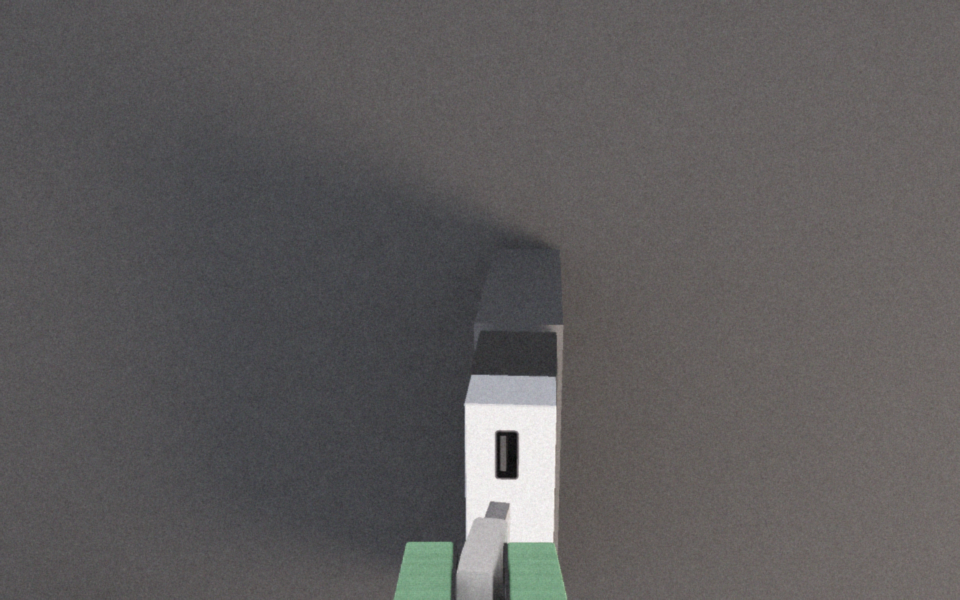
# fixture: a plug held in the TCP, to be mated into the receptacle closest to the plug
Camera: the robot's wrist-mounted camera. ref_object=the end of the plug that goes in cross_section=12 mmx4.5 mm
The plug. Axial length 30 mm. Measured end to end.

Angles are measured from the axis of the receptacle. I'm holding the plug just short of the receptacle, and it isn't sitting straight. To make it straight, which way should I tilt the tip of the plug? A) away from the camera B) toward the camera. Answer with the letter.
B
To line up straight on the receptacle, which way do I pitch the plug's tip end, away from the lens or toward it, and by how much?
Toward the lens, 2°
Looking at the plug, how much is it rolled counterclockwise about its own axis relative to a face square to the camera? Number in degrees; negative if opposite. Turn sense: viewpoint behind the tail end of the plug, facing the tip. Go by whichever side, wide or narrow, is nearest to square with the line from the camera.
14
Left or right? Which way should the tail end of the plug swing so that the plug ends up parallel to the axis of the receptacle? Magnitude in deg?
6° right
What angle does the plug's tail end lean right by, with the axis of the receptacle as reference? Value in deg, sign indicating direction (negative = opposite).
-6
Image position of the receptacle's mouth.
[506, 455]
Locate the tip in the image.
[499, 526]
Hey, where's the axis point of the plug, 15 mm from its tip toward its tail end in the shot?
[488, 565]
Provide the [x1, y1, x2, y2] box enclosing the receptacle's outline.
[496, 431, 517, 478]
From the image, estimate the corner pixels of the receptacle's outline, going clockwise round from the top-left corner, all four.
[496, 431], [517, 432], [517, 478], [496, 477]
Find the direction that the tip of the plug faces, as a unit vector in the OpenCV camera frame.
[0.17, -0.25, 0.95]
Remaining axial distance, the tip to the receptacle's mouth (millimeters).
32.8 mm
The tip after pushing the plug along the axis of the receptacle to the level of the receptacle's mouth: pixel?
[507, 455]
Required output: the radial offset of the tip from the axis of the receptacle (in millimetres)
0.1
